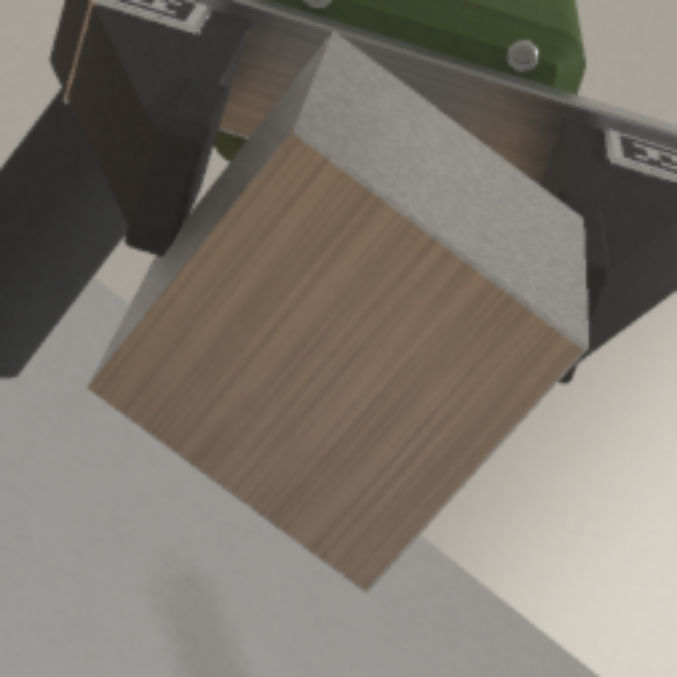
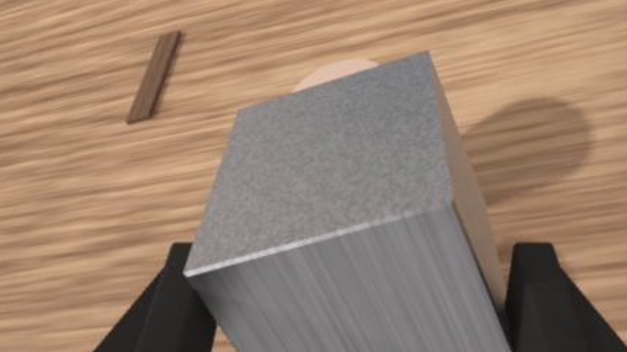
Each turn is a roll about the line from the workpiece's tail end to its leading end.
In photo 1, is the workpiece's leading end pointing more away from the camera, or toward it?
toward

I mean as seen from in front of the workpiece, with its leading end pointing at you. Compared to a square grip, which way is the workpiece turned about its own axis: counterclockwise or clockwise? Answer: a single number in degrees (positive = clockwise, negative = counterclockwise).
20

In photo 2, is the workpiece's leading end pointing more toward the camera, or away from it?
away

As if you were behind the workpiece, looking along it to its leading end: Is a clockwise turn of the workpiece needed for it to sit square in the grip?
yes
